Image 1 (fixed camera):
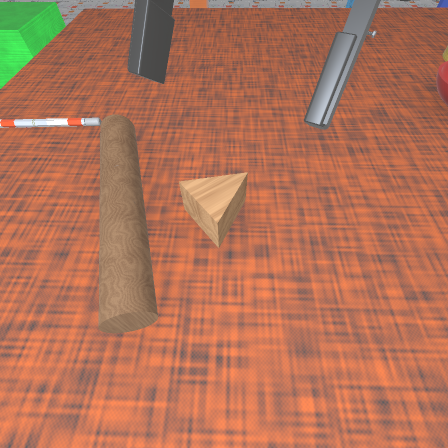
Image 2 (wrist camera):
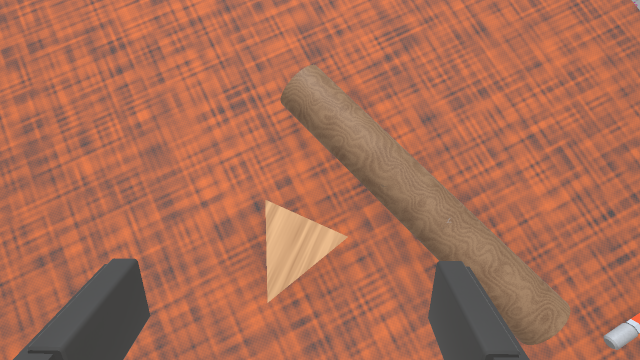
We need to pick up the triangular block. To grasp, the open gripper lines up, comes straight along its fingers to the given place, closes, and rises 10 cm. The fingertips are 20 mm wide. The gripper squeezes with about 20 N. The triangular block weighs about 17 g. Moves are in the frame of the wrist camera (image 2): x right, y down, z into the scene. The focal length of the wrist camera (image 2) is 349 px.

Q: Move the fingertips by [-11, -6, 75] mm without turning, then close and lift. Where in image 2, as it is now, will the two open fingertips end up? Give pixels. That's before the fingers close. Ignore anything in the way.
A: [194, 233] and [366, 235]

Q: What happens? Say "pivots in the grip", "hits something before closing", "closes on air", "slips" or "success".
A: success
